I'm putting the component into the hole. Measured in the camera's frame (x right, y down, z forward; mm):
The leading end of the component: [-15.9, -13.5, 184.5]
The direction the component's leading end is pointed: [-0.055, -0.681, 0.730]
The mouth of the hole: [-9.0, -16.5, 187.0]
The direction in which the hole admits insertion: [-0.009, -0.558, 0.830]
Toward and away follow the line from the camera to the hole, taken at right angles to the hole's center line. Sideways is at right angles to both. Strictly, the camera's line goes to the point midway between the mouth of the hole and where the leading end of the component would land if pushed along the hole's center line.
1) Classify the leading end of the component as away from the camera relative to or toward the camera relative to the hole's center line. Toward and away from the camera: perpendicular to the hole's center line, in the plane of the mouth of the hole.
Away
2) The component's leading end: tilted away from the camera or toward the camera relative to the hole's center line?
Toward
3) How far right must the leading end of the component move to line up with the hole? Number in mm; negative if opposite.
6.8
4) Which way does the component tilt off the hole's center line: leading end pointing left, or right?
Left
